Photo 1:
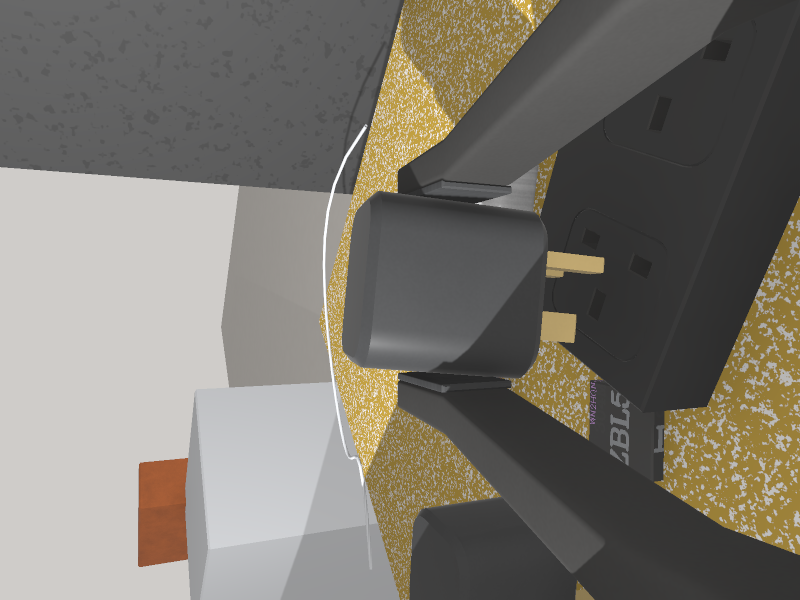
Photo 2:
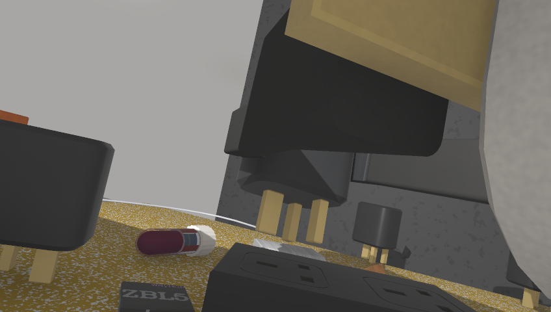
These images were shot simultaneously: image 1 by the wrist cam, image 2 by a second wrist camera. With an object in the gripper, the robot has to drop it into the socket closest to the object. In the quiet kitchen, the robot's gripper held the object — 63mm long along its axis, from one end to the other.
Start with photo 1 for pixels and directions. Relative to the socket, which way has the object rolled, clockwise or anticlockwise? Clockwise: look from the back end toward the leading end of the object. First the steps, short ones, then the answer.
Across its leading end, its midline runs from [571, 342] to [578, 261]
Matched to the socket, that would run from [564, 338] to [587, 264]
So it's rolled about 25° anticlockwise
=> anticlockwise
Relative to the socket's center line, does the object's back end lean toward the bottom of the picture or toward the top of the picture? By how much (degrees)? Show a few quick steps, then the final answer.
Leading end at [575, 302]
50 mm back along its center line: [403, 284]
If it were straight, that would be at [415, 301]
The difference has a component of 16.9 px toward the top of the picture
At about 3.88 px/mm, that's 16.9 / 3.88 = 4.4 mm
Its back end leans asin(4.4 / 50) = 5° that way, so its leading end points toward the bottom of the picture
=> up, 5°
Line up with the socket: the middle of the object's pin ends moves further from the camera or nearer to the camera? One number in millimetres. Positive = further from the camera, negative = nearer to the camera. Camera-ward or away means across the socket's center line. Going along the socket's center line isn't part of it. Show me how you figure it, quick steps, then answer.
Photo 1: leading end at [575, 302], socket at [603, 281]
Photo 2: leading end at [281, 237], socket at [283, 268]
Let g be the gap along the axis, d the offset away from photo 1's camera, and s the offset downward in photo 1
s ≈ 6.0 mm
In photo 1 it looks 7.4 mm out along the axis: 0.74 g + 0.67 d - 0.01 s = 7.4
In photo 2 it looks 11.9 mm out along the axis: 0.98 g + 0.19 d - 0.09 s = 11.9
Solving: g = 13.4 mm, d = -3.7 mm
=> 3.7
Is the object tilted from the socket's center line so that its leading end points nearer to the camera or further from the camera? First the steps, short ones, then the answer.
If it were straight, the object would be seen about 50° from end-on
It's seen about 62° from end-on
Its back end leans 62 - 50 = 12° further from the camera, so its leading end points nearer to the camera
=> nearer
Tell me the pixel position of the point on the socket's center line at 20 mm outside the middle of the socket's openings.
[548, 280]
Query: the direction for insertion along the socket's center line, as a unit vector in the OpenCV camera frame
[0.92, 0.00, 0.40]
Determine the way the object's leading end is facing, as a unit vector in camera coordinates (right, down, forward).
[0.97, 0.09, 0.21]
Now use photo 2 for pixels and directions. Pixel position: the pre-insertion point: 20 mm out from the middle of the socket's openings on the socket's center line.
[293, 222]
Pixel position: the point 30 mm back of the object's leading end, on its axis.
[294, 170]
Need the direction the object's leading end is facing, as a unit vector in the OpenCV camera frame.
[-0.20, 0.93, -0.30]
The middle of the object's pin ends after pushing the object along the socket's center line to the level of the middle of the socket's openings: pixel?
[274, 269]
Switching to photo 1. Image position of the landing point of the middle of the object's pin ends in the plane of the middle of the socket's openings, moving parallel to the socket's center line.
[611, 302]
